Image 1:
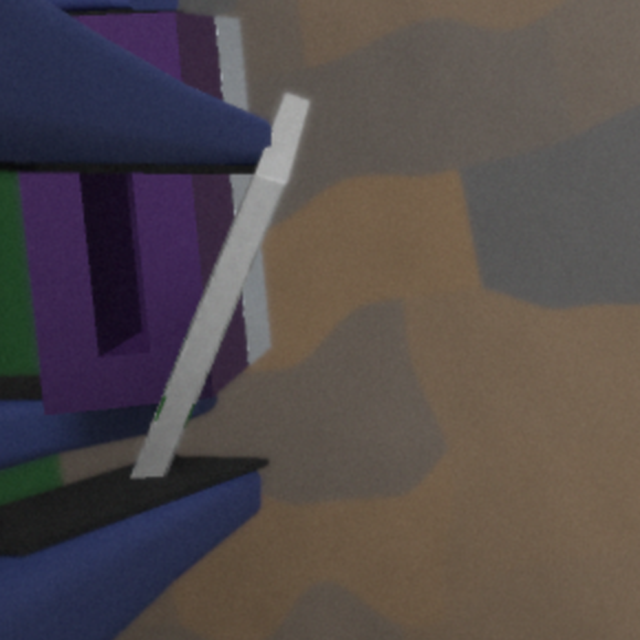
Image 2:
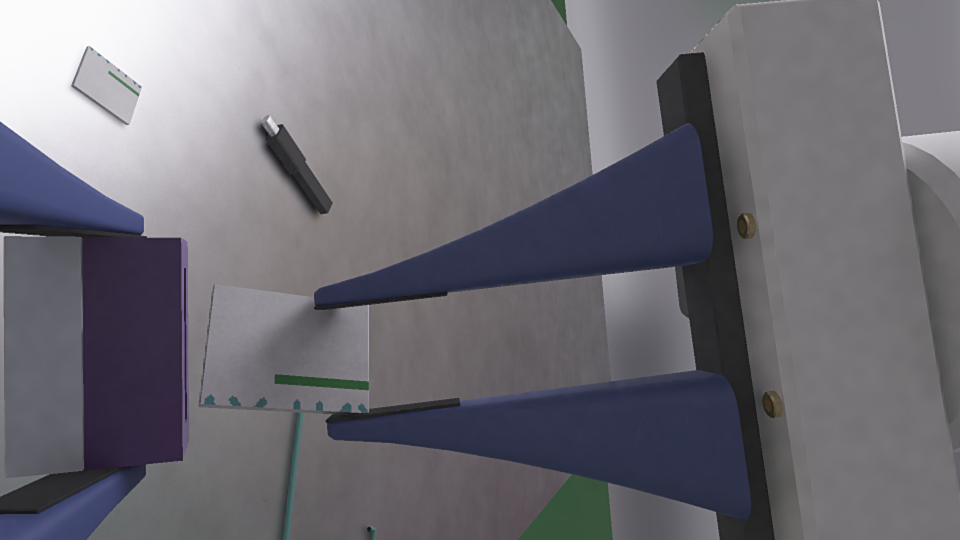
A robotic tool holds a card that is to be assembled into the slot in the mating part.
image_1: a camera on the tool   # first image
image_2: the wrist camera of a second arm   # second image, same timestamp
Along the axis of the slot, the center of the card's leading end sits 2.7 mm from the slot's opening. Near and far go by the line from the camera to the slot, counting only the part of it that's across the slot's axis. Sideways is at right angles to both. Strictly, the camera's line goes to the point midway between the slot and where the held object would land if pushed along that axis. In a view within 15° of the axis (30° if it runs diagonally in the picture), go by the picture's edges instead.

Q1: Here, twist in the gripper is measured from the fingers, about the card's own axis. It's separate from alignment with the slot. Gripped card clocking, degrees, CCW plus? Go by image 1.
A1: -19°
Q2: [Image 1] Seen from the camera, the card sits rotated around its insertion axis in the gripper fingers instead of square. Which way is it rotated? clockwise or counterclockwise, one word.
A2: clockwise
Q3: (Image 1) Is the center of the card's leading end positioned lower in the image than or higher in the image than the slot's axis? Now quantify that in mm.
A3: Lower, 4.7 mm
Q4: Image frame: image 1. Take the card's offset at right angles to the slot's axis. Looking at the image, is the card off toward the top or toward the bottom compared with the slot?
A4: It's off toward the bottom of the image.
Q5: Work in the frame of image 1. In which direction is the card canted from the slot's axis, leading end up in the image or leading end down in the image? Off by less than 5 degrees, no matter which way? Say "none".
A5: Up
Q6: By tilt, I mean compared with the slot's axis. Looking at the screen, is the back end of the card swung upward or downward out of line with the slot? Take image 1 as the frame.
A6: downward
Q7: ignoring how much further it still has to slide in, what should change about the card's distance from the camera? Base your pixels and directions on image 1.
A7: make it farther
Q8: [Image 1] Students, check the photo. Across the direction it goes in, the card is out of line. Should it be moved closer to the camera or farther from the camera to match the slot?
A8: Farther
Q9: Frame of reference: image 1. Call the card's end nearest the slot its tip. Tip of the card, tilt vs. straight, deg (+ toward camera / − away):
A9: -4°
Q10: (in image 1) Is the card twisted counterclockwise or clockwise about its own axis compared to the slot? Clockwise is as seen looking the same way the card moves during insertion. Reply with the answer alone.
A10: Clockwise
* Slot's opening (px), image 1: (109,213)
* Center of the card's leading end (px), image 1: (248,216)
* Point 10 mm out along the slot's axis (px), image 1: (70,226)
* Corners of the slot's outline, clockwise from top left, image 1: (68,70), (121,67), (150,352), (98,357)
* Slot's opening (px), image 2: (185,344)
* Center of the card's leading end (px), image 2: (206,343)
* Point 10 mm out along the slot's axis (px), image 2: (247,342)
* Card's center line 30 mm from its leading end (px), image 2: (358,357)
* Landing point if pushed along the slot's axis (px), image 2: (190,343)
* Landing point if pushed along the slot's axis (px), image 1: (255,213)
